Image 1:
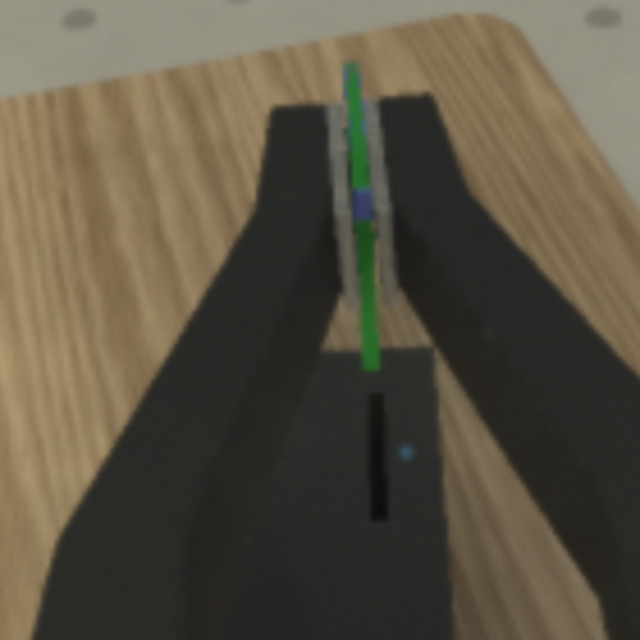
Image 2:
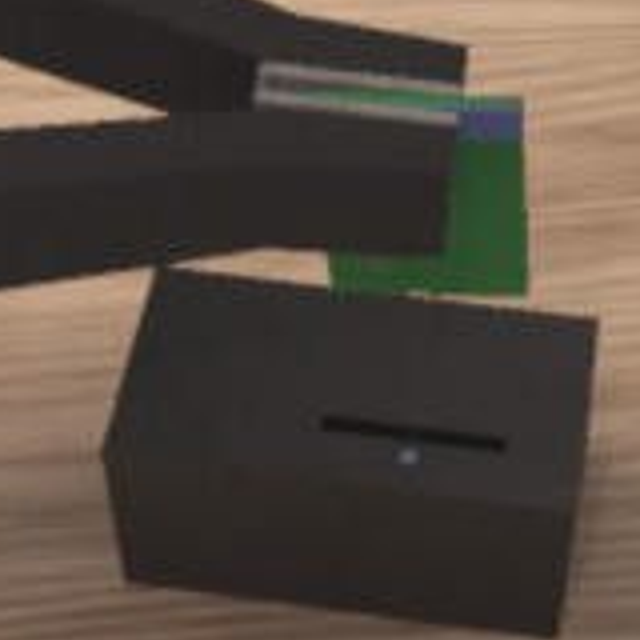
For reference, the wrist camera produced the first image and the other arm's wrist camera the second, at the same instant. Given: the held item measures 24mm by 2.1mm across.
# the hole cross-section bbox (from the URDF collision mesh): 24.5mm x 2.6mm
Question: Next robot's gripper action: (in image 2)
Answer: Tilt the held item's tail end 3.6° to the right, pivoting on its leading end. Turn it 3.0° clockwise, as seen from its tail end. Shift the held item 2.0 mm to the left. Then push it straight in.
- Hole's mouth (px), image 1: [377, 454]
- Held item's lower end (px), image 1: [365, 302]
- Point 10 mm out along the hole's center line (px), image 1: [373, 409]
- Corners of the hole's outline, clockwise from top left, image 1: [366, 393], [384, 393], [389, 520], [370, 520]
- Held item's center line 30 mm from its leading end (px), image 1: [356, 134]
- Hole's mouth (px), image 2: [413, 434]
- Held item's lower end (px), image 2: [430, 289]
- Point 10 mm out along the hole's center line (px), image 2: [413, 386]
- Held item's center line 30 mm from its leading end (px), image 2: [414, 112]
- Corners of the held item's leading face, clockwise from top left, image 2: [333, 279], [529, 286], [528, 299], [331, 292]
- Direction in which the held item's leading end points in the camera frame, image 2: [0.08, 0.56, 0.82]
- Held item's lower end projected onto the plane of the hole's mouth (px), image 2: [429, 435]
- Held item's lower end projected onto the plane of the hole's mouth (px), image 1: [376, 444]
